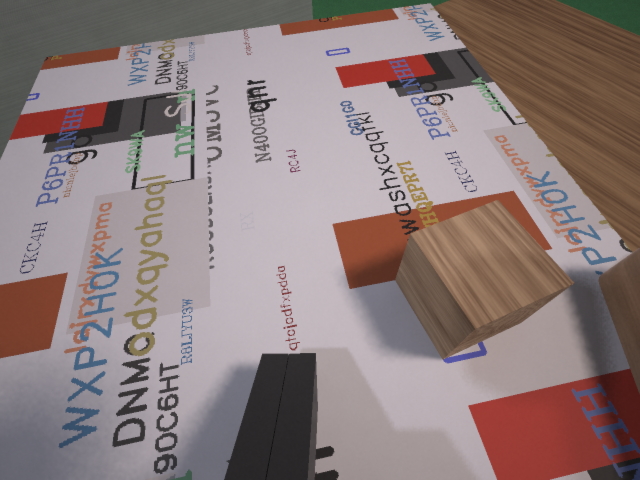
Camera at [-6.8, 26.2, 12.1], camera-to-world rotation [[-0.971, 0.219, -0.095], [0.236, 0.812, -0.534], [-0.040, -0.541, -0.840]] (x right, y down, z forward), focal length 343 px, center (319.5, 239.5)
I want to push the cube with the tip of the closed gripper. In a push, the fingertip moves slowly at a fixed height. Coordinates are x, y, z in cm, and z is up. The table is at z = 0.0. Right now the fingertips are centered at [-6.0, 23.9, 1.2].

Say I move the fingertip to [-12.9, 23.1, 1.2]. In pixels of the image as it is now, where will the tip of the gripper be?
[490, 302]

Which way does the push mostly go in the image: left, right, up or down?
right

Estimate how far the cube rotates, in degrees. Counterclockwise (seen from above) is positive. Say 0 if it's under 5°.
41
